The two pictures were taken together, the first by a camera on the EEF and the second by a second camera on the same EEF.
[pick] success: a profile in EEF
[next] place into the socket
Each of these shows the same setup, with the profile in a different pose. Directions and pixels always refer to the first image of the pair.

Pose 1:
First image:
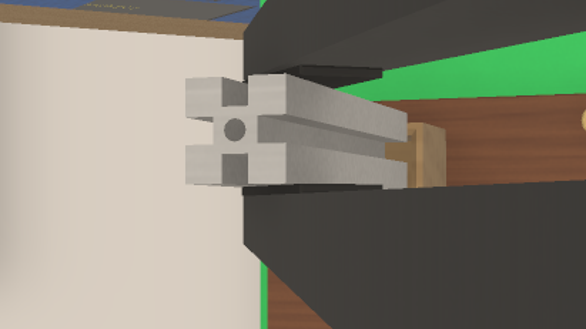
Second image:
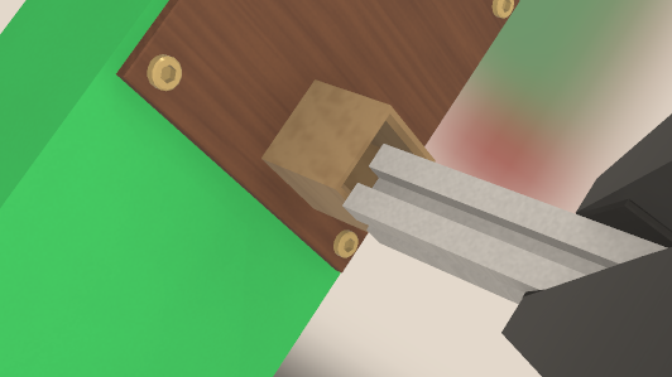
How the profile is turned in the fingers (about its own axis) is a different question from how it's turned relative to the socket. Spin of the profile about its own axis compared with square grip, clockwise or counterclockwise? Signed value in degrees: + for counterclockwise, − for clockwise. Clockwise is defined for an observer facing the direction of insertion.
0

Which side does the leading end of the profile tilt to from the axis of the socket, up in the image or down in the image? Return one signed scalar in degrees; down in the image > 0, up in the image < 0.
0

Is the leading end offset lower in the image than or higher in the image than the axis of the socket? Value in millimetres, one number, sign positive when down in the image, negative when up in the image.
-4
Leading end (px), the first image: (368, 153)
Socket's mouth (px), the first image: (370, 175)
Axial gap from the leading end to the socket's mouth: 2 mm

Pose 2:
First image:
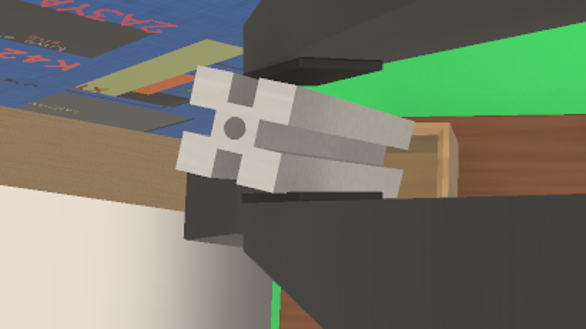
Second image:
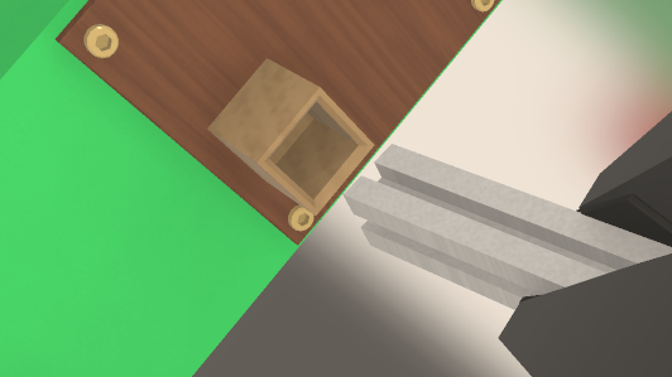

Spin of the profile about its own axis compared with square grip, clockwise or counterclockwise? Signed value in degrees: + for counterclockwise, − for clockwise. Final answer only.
-13

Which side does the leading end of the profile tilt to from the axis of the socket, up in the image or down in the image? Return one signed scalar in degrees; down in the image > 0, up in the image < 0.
-8
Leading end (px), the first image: (368, 151)
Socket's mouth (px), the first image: (399, 170)
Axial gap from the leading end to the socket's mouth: 21 mm

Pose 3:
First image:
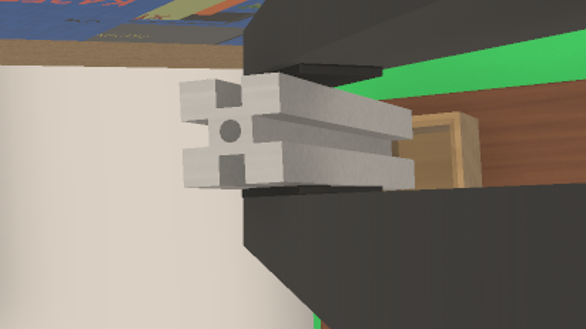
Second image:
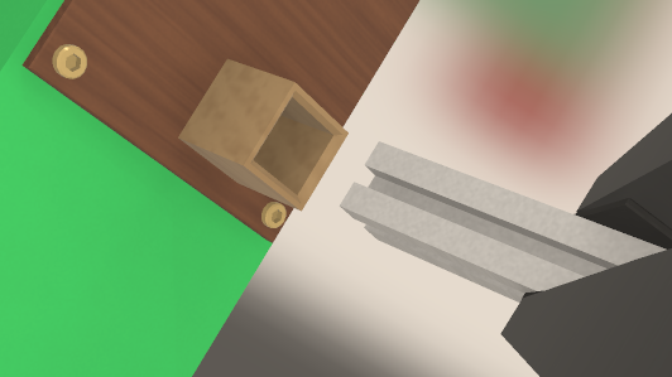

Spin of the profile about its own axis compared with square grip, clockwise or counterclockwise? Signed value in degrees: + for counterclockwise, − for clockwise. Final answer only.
3

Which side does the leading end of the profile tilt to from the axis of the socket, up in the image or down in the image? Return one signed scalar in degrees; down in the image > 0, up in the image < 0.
0

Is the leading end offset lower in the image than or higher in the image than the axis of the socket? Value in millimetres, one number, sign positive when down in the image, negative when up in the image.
-1
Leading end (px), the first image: (374, 152)
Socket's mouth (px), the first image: (413, 163)
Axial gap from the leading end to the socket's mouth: 24 mm
